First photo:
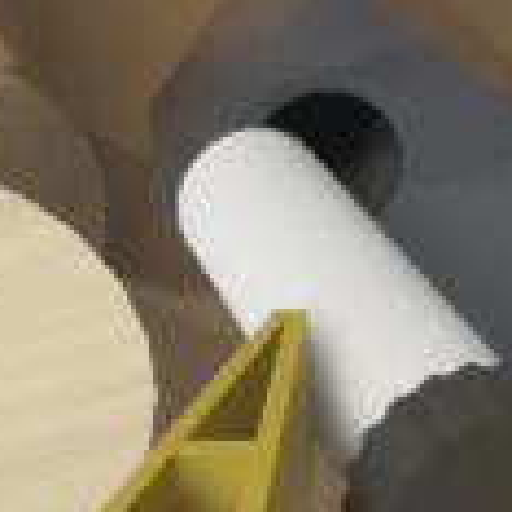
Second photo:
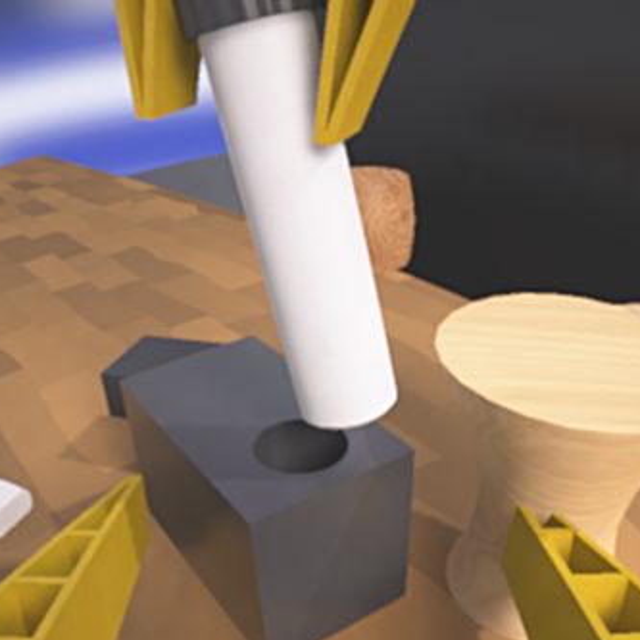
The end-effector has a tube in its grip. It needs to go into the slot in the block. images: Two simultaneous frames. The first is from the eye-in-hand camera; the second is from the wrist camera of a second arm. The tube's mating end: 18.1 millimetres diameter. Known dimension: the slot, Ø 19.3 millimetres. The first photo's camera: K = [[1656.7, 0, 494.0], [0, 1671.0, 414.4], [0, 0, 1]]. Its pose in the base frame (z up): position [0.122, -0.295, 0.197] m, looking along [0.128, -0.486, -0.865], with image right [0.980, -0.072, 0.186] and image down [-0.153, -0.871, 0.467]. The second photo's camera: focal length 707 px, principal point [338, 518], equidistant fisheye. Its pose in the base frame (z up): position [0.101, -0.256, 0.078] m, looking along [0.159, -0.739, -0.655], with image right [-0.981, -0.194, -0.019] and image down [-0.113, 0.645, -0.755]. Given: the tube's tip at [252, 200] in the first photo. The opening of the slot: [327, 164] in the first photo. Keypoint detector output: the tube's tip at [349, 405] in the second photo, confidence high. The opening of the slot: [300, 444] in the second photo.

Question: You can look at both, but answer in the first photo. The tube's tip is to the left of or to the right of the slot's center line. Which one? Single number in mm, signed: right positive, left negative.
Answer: -10
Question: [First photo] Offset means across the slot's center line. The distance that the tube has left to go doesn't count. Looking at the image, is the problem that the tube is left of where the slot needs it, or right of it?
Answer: It's left of it.
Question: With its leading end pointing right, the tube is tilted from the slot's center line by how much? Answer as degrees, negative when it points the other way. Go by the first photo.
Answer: -11
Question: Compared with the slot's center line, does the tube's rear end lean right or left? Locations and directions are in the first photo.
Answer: right
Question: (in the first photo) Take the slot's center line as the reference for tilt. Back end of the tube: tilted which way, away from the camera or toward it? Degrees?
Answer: Away from the camera, 2°
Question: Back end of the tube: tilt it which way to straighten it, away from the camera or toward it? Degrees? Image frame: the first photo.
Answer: Toward the camera, 2°
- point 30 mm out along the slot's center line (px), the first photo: [354, 256]
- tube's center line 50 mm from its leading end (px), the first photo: [389, 380]
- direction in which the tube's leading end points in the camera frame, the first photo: [-0.38, -0.44, 0.81]
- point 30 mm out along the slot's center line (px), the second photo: [292, 306]
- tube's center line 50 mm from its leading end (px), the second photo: [284, 141]
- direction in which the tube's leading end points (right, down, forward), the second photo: [0.21, 0.77, 0.60]
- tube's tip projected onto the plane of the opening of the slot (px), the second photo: [350, 451]
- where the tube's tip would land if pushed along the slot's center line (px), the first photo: [247, 170]
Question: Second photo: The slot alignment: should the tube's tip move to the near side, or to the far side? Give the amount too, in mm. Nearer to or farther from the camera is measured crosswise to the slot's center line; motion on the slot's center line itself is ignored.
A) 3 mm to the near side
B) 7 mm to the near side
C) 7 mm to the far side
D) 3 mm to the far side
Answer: D
